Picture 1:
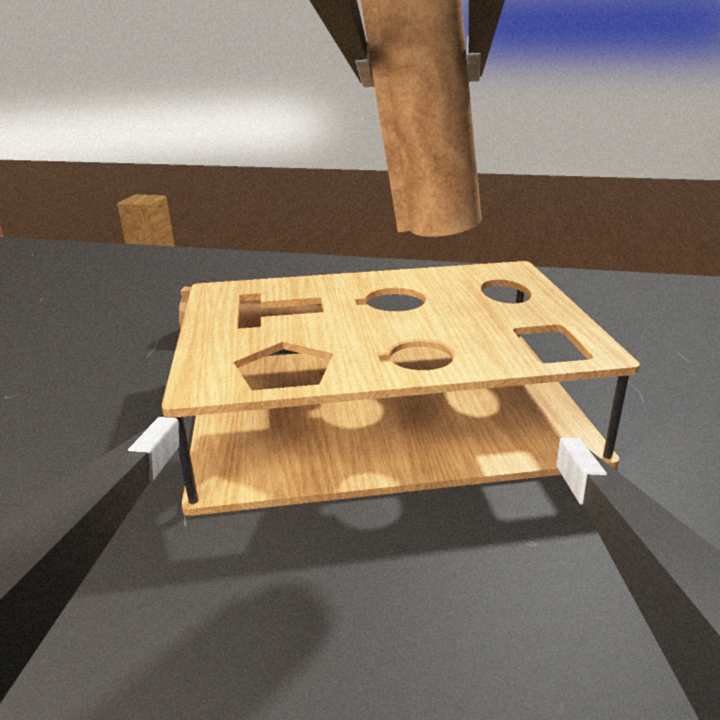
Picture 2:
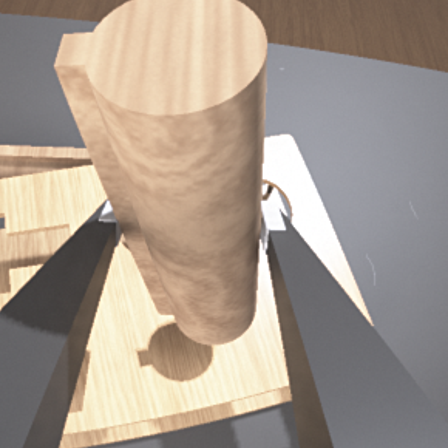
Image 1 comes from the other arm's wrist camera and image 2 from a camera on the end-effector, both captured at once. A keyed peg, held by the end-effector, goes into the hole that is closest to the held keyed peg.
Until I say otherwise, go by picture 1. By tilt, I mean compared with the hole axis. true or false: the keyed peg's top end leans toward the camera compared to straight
true
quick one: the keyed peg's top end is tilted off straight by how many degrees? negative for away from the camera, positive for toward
+2°
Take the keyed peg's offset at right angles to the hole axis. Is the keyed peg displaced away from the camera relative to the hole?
No
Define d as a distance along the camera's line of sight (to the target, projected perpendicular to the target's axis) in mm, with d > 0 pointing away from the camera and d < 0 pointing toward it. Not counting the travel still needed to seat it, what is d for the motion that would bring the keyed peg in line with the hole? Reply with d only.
2.2
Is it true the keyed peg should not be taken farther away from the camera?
No
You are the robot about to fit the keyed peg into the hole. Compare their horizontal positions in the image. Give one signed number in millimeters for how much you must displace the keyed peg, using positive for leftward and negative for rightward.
+9.3 mm
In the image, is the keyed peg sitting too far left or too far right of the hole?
Right
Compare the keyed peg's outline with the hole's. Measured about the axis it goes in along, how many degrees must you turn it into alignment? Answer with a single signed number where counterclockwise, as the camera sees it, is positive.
+17 degrees
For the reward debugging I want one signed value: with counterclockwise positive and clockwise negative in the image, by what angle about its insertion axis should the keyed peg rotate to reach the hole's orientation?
17°
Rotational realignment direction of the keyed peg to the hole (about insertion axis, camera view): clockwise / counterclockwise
counterclockwise
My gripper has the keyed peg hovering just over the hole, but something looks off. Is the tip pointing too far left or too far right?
Too far right.
